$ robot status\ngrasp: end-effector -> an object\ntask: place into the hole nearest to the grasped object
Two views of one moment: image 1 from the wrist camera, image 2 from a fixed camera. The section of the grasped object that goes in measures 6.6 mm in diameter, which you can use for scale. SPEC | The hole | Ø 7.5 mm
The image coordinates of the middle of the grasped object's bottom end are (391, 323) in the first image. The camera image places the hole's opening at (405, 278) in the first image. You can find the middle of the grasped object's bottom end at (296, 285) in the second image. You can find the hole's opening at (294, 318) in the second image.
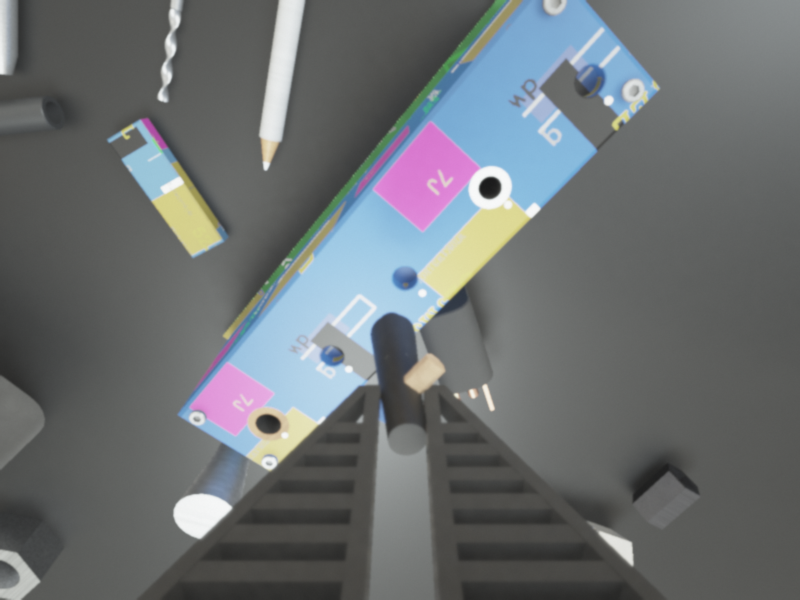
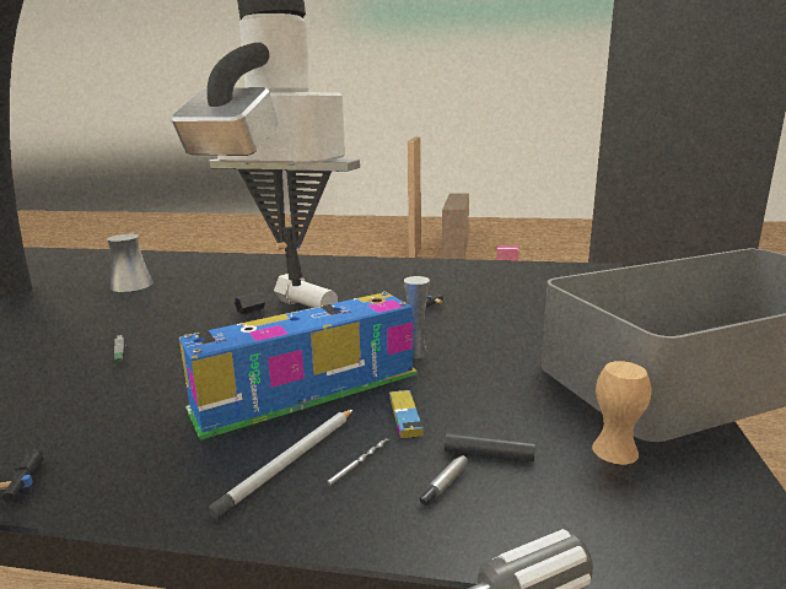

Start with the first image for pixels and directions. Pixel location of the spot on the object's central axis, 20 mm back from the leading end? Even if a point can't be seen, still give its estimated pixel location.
(397, 365)

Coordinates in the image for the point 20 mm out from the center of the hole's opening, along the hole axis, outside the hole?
(405, 308)

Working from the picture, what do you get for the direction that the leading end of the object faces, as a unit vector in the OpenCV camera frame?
[-0.08, -0.38, 0.92]

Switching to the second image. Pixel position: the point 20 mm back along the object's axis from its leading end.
(292, 259)

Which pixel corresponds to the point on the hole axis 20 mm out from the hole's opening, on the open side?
(292, 293)

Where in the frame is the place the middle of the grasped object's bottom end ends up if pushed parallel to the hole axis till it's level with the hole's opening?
(299, 318)

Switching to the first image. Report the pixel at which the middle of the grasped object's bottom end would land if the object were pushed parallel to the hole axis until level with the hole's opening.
(393, 282)

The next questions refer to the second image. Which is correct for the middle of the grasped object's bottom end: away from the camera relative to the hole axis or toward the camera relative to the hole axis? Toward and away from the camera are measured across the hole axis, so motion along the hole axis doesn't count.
toward

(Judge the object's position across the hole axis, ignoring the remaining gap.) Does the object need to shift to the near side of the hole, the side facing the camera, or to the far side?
far

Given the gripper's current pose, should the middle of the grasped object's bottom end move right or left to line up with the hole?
left

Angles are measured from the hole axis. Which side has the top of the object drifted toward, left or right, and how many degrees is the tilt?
Left, 4.7°

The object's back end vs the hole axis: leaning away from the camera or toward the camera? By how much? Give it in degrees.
away, 1.1°

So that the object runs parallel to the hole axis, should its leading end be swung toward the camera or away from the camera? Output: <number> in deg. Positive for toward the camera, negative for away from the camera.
-1.1

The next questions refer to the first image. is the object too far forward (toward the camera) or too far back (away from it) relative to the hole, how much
too far back, 1 mm
